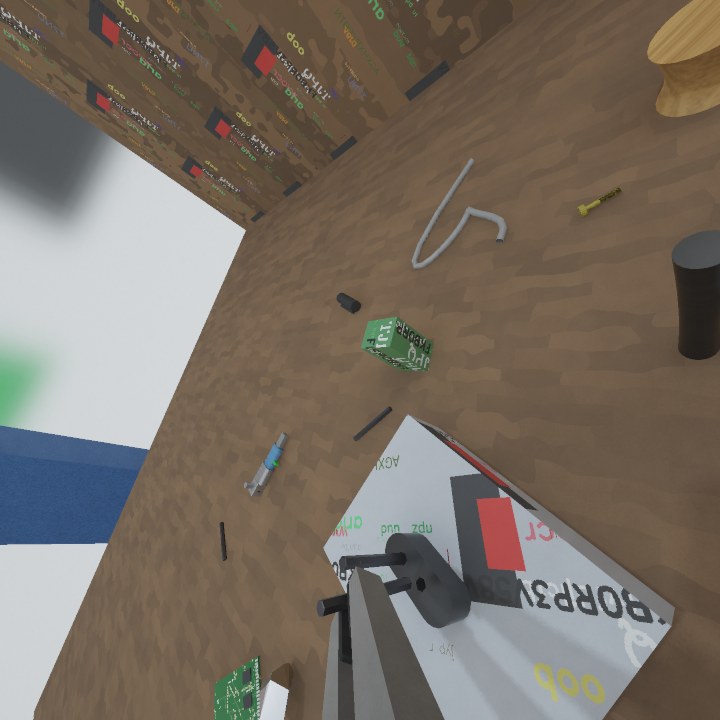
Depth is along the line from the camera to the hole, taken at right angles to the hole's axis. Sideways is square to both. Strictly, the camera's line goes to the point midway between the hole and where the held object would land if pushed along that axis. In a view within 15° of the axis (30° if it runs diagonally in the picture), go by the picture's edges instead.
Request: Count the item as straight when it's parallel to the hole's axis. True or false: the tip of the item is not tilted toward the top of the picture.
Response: False
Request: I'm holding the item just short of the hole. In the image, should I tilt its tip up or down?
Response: Down
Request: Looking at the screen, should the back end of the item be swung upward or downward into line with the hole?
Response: upward
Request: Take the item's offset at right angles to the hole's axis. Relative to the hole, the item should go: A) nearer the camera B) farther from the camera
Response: B
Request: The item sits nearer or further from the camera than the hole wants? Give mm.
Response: Nearer, 0.8 mm.
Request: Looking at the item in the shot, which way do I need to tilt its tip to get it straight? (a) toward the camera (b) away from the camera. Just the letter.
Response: b
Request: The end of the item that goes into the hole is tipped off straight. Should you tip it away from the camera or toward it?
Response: away
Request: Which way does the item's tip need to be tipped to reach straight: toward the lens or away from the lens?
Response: Away from the lens, by 6°.
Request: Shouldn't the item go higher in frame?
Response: No
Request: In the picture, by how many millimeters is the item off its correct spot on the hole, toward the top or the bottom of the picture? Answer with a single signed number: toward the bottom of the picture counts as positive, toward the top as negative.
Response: -1.3 mm
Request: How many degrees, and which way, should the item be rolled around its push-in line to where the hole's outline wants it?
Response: 21° clockwise.
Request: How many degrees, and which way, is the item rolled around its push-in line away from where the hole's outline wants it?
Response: 21° counterclockwise.
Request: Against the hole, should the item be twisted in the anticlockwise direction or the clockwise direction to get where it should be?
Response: clockwise
